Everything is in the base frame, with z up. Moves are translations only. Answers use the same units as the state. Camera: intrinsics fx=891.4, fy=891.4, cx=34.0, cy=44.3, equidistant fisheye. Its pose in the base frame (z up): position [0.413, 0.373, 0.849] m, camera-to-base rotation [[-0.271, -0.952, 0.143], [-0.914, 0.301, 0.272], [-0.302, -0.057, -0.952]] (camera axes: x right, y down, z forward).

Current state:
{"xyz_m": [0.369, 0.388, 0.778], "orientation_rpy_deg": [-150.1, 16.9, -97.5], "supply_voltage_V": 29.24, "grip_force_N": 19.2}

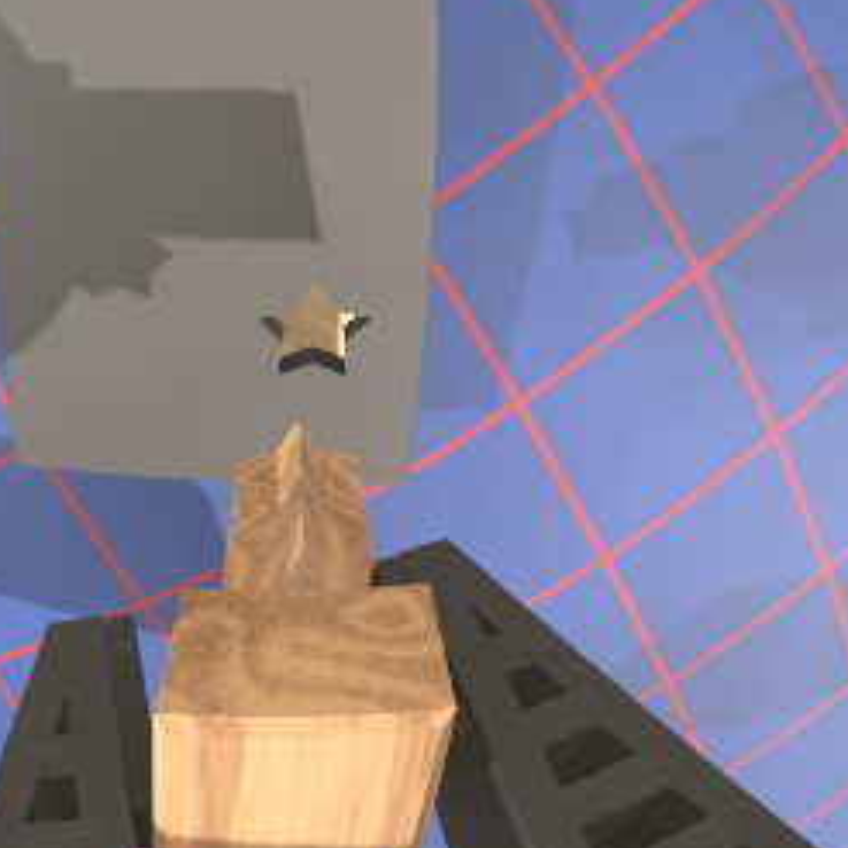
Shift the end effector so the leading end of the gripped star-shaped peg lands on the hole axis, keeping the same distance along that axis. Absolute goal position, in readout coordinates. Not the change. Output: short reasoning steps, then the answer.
Now at [0.369, 0.388, 0.778]
Move by [0.000, -0.001, 0.000]
x: 0.369 + 0.000 = 0.369
y: 0.388 - 0.001 = 0.387
z: 0.778 + 0.000 = 0.778
Final answer: [0.369, 0.387, 0.778]
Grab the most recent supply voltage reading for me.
29.24 V
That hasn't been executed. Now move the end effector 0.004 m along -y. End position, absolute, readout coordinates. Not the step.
[0.369, 0.384, 0.778]
